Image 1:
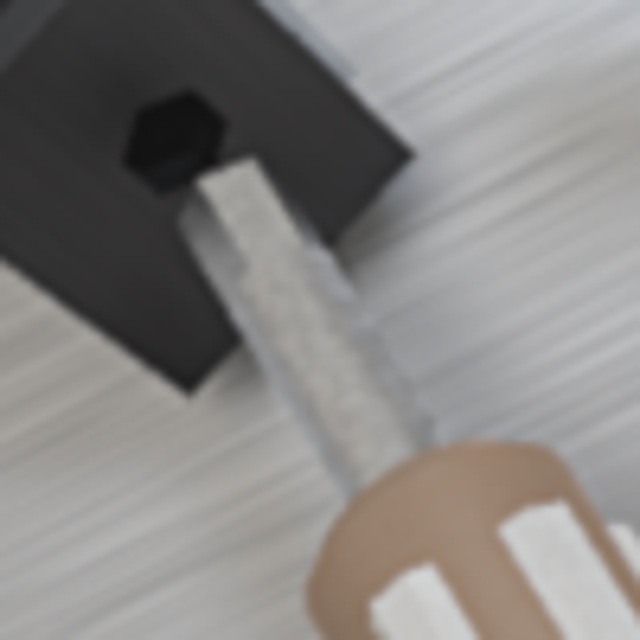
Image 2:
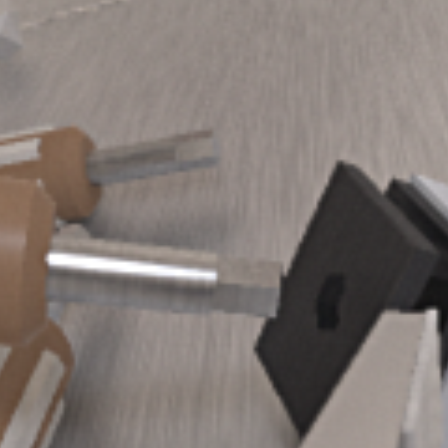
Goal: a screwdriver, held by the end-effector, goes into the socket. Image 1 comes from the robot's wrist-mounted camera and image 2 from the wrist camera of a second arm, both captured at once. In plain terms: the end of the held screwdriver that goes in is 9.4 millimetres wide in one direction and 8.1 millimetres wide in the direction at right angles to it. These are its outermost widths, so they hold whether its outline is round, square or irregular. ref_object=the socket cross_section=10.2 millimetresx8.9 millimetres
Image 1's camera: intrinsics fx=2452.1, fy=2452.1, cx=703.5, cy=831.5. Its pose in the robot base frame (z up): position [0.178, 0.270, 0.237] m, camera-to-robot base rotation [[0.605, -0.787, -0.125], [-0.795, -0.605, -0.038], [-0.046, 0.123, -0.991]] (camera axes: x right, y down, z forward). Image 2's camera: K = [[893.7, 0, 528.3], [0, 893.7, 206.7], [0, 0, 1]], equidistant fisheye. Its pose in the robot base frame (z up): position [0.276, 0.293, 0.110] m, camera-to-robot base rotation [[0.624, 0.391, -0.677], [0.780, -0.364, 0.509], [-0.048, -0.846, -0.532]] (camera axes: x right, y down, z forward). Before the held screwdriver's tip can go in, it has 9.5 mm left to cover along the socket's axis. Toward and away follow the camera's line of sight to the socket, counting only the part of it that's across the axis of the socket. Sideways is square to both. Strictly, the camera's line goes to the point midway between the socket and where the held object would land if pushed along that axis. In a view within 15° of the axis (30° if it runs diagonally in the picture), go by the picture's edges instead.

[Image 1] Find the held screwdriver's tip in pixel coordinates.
(227,197)
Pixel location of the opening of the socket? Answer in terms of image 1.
(175,143)
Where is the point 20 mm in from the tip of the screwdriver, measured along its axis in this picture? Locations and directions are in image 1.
(339,379)
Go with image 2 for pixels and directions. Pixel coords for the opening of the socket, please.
(331,302)
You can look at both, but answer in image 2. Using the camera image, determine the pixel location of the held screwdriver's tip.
(277,290)
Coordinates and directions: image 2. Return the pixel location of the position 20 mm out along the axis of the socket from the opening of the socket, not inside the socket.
(214,275)
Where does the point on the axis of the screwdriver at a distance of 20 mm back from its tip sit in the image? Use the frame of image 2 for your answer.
(144,277)
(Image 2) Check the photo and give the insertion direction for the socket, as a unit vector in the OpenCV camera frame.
[0.72, 0.24, 0.65]
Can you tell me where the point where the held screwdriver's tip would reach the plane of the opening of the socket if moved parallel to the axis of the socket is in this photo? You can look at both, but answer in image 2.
(331,302)
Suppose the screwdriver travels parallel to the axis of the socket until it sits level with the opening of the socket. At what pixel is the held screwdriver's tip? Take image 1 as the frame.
(176,140)
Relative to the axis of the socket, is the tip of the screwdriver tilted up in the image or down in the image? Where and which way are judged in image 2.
up
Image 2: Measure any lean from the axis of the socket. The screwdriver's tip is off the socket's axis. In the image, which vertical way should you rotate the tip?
Down
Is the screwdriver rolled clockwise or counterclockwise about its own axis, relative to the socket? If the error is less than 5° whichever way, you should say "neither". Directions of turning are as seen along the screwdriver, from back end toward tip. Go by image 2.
neither
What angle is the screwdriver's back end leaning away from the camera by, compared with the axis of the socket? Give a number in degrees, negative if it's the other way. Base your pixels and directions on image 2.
15
